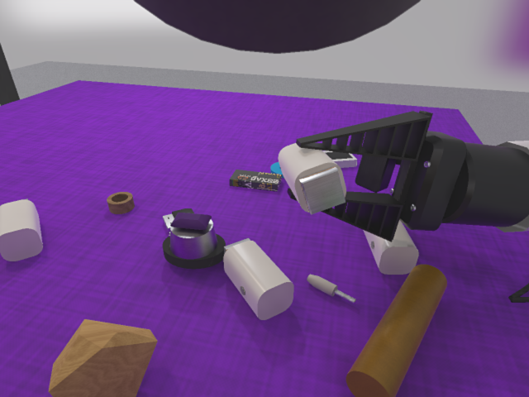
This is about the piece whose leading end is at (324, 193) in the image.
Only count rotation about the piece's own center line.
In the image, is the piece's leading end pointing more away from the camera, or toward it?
toward
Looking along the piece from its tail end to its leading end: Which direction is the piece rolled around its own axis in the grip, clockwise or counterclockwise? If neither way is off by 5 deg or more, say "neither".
clockwise
